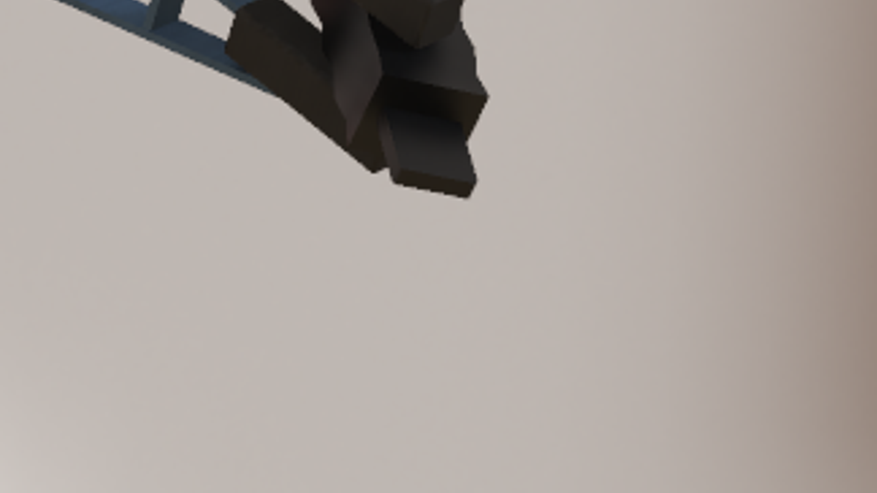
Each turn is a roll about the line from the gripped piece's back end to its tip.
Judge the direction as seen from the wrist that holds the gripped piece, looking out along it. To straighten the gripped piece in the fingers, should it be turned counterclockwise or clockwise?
Clockwise
